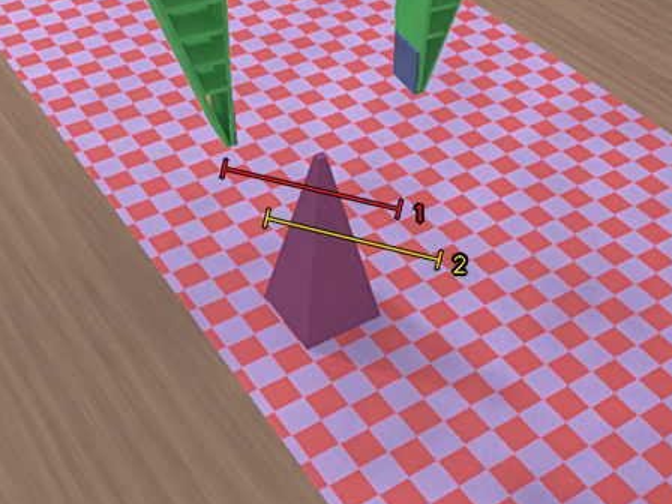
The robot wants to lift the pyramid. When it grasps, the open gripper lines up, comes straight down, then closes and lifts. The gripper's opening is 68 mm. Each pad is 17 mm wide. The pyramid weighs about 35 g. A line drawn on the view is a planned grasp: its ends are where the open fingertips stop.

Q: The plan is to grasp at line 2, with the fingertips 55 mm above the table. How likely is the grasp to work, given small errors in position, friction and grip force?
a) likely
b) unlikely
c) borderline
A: b
